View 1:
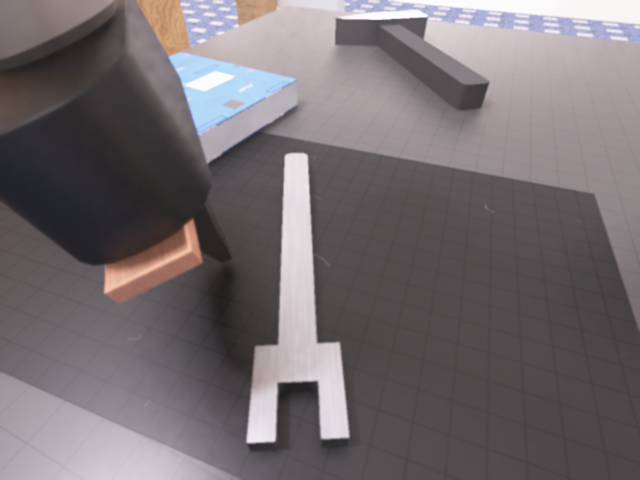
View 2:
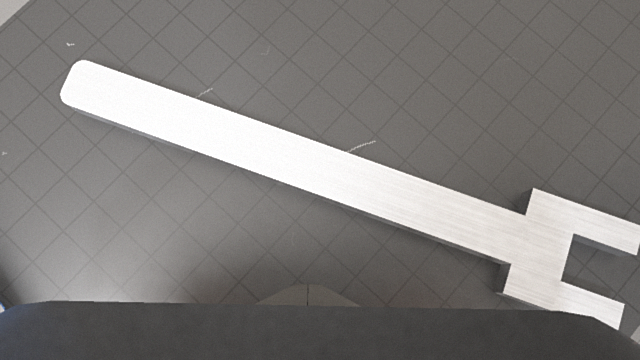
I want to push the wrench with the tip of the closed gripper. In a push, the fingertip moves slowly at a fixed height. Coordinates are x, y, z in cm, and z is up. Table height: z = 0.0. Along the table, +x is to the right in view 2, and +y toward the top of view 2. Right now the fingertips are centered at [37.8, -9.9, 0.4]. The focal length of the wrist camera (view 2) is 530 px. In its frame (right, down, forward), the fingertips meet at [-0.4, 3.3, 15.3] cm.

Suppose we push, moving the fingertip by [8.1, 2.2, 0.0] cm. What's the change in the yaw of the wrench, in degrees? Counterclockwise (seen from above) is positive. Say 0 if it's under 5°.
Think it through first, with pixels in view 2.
The push goes from [307, 292] to [576, 217].
In view 2, it goes mostly right.
The center of mass is at [367, 188].
The push's line passes below the center of mass.
Pushing right, below the center of mass, turns it counterclockwise.
Answer: 15

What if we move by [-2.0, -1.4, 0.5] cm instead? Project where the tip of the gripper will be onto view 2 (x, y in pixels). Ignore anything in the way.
[234, 345]
